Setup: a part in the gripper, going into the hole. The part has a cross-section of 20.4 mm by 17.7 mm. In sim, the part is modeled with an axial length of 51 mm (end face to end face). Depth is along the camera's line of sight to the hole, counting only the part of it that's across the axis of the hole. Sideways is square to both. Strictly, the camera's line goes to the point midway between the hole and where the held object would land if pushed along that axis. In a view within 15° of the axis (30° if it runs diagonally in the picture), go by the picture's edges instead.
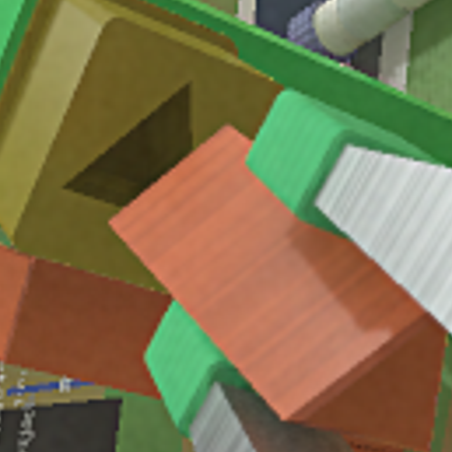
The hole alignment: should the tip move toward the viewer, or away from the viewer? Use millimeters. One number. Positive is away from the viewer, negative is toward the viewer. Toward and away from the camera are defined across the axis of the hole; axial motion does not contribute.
+0.8
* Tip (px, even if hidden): x=184, y=201
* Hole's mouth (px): x=149, y=168
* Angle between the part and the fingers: 11°
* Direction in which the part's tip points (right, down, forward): [-0.29, -0.52, 0.80]
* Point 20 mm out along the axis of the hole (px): x=206, y=221
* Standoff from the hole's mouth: 14.2 mm
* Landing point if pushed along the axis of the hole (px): x=145, y=164
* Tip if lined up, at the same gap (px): x=188, y=204
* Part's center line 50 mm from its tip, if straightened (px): x=390, y=390
